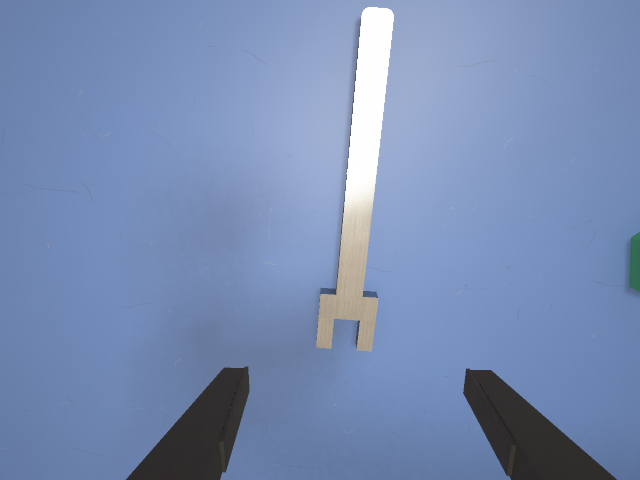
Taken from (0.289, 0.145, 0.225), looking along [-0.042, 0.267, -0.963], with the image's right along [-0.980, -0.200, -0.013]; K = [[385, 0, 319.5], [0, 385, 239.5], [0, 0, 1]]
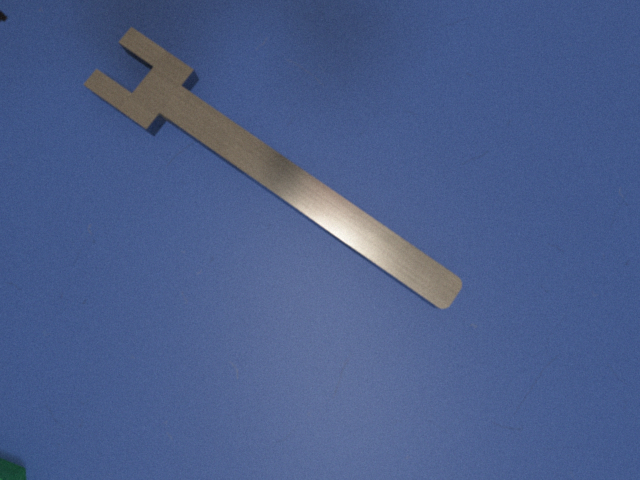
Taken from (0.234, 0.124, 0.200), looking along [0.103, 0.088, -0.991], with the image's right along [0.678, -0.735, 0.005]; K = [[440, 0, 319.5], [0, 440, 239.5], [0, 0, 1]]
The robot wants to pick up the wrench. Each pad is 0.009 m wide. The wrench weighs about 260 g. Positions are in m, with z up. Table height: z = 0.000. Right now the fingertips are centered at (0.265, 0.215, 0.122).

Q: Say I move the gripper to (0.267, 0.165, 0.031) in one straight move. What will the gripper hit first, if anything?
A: Nothing
